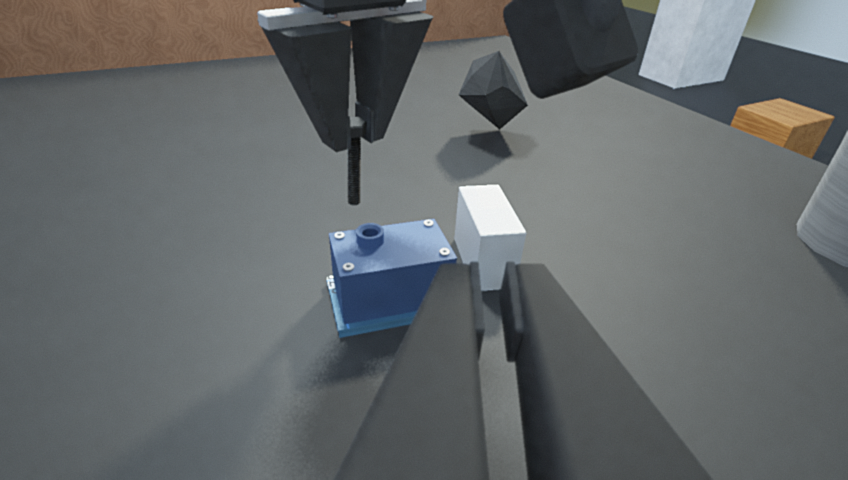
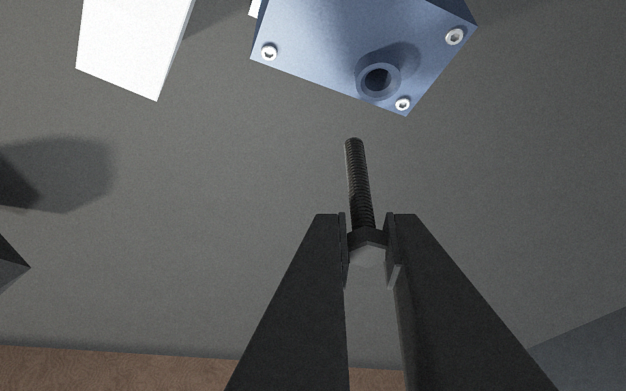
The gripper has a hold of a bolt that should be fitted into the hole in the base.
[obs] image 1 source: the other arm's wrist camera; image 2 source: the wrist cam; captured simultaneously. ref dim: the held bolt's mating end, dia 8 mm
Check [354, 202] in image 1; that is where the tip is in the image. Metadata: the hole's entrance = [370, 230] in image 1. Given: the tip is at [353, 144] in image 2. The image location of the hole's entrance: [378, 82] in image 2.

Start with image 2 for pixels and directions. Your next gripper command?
Swing the bolt's rear end 5° away from the camera, pivoting on its tip. Move the bolt 12 mm right and 24 mm toward the camera. Then guide it straight in.

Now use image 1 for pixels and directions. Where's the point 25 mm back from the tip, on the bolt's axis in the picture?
[353, 166]

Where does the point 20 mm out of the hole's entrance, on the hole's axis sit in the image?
[369, 200]

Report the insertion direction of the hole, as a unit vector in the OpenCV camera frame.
[-0.04, 0.81, 0.58]

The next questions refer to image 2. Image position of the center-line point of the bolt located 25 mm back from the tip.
[359, 189]

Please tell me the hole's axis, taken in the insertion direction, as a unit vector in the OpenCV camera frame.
[0.00, -0.79, 0.62]

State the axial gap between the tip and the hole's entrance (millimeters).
4

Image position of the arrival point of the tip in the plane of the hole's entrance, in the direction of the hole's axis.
[352, 137]

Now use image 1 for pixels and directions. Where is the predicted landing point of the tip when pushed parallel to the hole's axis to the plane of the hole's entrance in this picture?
[354, 207]
